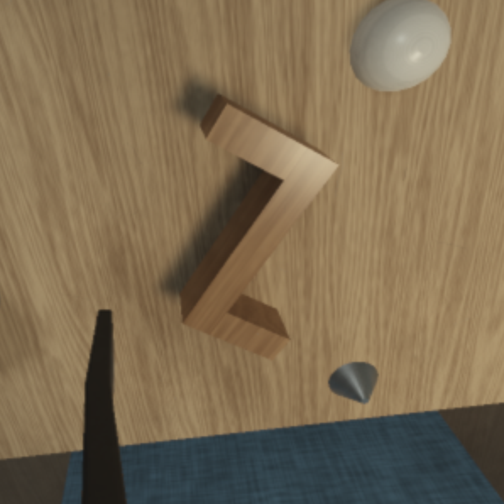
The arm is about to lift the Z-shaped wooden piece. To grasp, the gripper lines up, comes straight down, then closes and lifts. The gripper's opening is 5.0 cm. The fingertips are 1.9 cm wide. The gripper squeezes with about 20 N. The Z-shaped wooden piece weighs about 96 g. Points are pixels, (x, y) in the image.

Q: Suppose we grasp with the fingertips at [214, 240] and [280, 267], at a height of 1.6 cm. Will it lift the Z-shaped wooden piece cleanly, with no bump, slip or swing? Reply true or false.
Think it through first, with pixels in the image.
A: Way in: clear.
The fingers overlap it by 1.5 cm from their tips.
Width at the pads: 2.1 cm
Once gripped, the pads press on it head-on.
Weight: about 96 g
Center of mass: [247, 238], 0.9 cm horizontally from the middle of where it's gripped
The pads can hold that.
Answer: true
